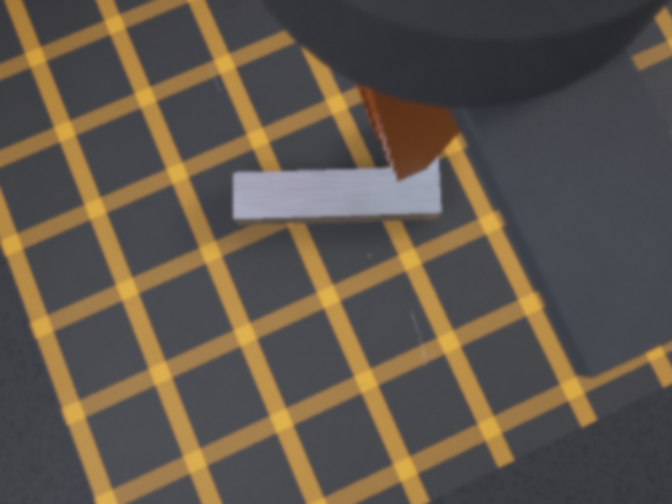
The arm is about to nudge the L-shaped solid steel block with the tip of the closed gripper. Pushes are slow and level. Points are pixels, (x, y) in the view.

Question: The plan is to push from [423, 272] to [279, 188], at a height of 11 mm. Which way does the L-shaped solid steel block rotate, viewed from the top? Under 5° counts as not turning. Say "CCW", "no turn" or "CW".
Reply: CW
